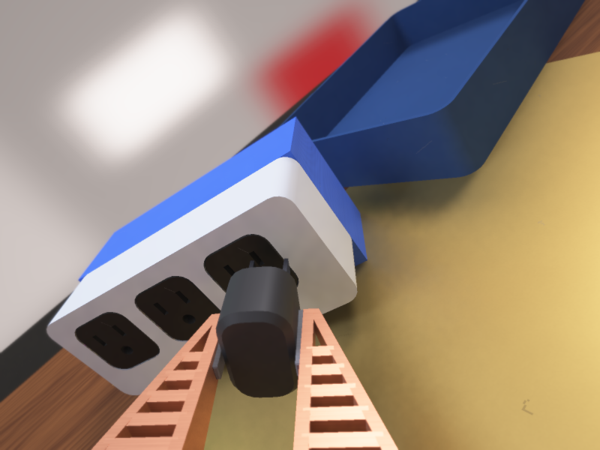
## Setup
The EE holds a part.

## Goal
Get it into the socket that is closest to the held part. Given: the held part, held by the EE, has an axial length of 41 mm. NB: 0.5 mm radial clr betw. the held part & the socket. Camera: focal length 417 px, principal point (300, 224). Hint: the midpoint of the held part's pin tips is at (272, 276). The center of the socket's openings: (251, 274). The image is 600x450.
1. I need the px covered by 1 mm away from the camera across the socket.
1.9
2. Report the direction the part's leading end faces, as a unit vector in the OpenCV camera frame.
[0.04, -0.53, 0.84]
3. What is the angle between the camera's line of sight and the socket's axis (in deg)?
40 degrees
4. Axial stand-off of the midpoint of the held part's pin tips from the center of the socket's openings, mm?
5.7 mm
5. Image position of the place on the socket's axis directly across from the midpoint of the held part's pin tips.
(249, 283)
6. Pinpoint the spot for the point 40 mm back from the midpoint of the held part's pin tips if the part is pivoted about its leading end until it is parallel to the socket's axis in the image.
(259, 360)
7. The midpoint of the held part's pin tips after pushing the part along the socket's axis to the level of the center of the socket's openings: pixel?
(274, 267)
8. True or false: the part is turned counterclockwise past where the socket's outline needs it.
False
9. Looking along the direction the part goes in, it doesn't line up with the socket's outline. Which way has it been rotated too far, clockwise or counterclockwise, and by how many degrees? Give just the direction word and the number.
clockwise 27
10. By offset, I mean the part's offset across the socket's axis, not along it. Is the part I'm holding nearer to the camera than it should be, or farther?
It's nearer than it should be.
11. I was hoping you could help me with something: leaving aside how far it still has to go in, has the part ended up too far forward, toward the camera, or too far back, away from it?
forward
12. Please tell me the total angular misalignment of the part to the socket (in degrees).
0 degrees
